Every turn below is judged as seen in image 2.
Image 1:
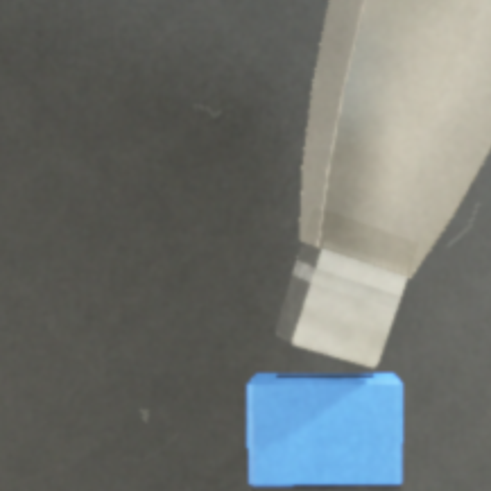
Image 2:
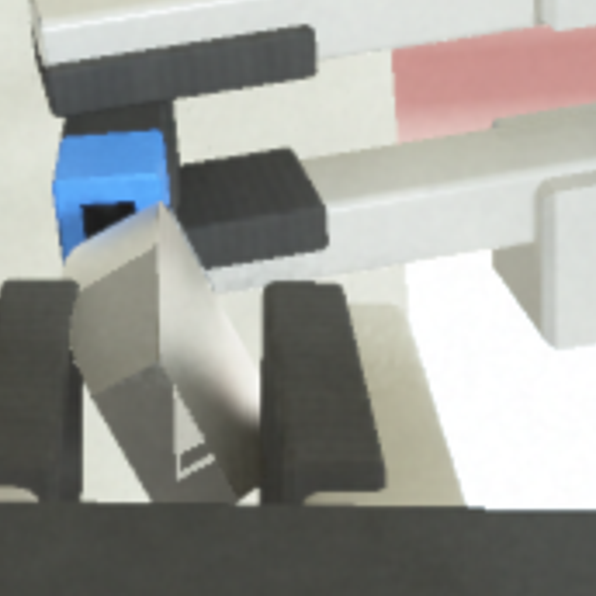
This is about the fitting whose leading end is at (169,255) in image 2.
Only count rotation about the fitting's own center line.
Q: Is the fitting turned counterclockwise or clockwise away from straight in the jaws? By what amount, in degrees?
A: Counterclockwise, 30°
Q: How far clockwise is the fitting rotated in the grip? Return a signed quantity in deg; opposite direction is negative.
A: -30
